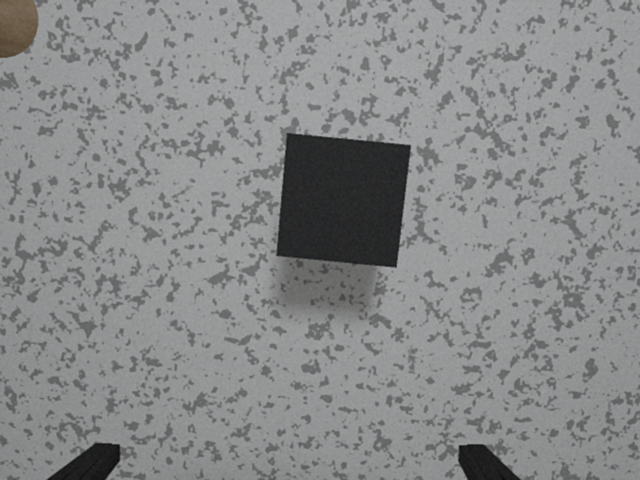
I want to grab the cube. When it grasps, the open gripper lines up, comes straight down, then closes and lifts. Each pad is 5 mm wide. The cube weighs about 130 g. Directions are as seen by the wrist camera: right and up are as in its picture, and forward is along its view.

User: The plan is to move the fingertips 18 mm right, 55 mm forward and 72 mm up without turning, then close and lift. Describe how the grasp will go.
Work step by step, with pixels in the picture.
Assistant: Open fingertips: (229, 205) and (457, 204)
Their height above the table: 61 mm
Way in: clear.
Between the pads: nothing. They close 9 mm short of it.
Answer: The fingers miss it, and close on air.

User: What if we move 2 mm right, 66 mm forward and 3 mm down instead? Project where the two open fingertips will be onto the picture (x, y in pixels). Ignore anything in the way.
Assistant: (197, 380) and (410, 380)

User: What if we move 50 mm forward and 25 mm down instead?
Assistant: (181, 451) and (415, 452)
